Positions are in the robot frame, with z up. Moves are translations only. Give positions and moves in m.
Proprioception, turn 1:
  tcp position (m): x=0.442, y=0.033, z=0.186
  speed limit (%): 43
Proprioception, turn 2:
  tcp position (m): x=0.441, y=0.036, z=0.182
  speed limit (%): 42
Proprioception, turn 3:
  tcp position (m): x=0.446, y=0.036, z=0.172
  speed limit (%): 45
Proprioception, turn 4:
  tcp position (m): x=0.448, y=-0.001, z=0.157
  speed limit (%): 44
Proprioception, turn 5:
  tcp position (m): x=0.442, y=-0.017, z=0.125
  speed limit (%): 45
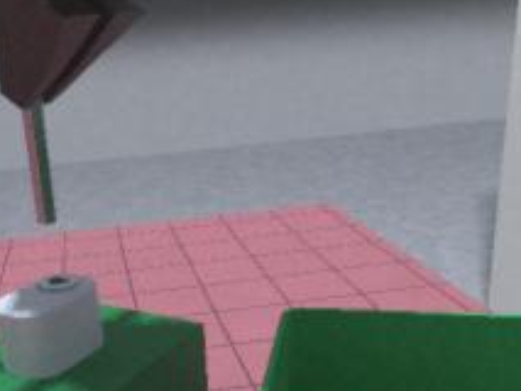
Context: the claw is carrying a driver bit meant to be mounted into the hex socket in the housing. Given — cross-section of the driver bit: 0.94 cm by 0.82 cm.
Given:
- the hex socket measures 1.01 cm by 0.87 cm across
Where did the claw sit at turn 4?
x=0.448, y=-0.001, z=0.157
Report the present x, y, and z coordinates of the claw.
x=0.442, y=-0.017, z=0.125
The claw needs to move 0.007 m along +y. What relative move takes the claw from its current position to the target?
x=0.000, y=0.007, z=0.000
